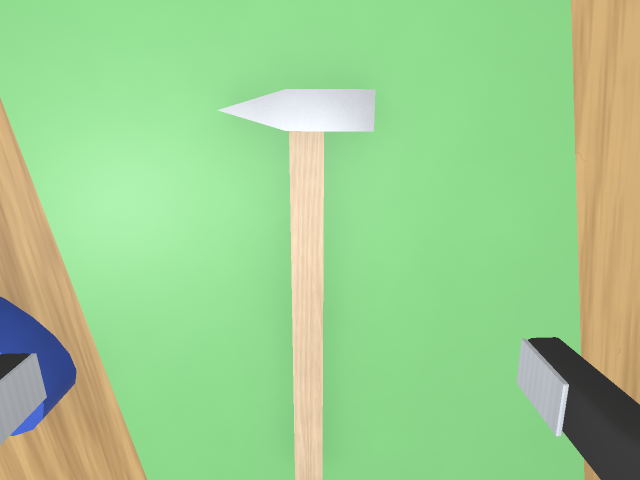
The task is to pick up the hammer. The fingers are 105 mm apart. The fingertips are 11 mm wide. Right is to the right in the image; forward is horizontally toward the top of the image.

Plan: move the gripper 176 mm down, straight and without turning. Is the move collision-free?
No.
